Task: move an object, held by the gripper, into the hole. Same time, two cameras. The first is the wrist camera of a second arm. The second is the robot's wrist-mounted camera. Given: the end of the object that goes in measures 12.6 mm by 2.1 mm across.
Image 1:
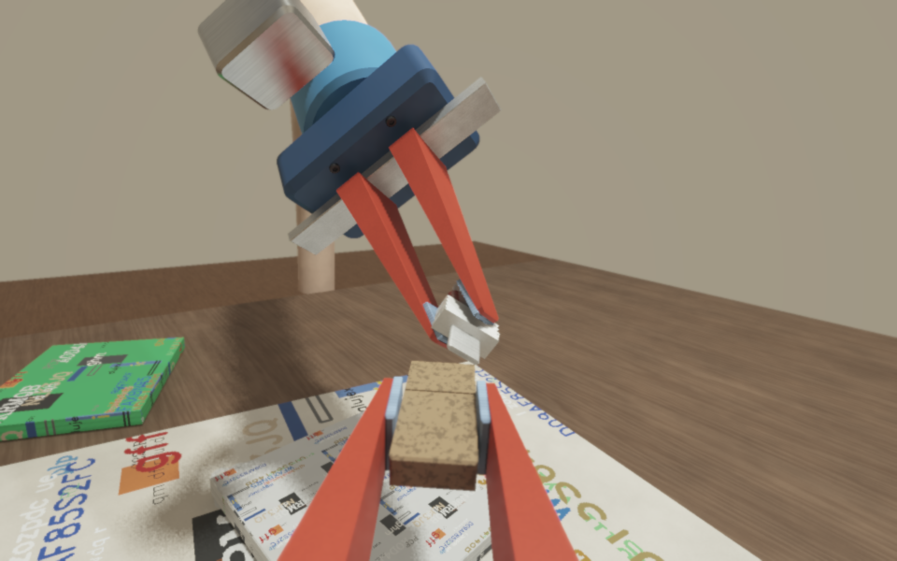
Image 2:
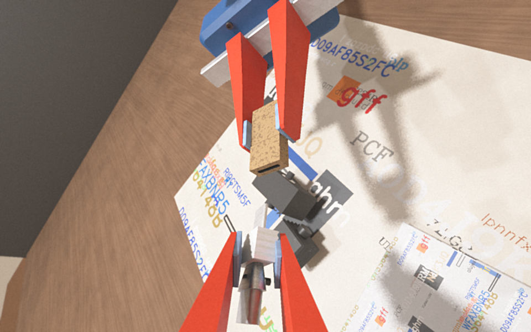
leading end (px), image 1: (463, 355)
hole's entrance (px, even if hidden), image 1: (442, 374)
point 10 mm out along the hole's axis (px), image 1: (444, 357)
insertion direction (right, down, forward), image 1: [-0.04, 0.32, -0.95]
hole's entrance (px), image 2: (268, 168)
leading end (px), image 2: (261, 207)
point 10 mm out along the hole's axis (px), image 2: (268, 187)
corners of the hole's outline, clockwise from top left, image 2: (256, 171), (277, 163), (281, 166), (259, 173)
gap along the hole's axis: 18 mm
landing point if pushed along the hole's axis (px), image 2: (262, 174)
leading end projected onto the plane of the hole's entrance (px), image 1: (462, 384)

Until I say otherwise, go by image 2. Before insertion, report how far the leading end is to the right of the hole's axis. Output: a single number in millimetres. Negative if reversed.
-3

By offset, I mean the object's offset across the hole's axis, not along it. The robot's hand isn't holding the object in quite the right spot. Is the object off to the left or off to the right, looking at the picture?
It's off to the left.

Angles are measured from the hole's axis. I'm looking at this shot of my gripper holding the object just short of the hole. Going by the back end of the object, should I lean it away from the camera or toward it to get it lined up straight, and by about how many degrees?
Away from the camera, 3°

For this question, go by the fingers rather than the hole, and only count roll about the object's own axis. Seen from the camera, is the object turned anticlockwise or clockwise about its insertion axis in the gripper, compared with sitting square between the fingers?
Clockwise

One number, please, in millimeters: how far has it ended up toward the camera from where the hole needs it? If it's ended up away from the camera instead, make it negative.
-6 mm

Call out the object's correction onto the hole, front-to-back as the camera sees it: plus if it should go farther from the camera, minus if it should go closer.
-6 mm

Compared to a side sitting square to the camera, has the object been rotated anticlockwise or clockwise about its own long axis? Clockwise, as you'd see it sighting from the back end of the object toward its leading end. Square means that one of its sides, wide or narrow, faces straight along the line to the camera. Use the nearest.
clockwise

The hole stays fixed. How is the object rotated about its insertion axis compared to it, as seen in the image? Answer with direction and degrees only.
counterclockwise 30 degrees

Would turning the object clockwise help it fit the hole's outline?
Yes.

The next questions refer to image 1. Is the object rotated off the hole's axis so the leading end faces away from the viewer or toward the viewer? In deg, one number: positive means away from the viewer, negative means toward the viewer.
5

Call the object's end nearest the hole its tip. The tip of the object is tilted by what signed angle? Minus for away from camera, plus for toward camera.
-5°
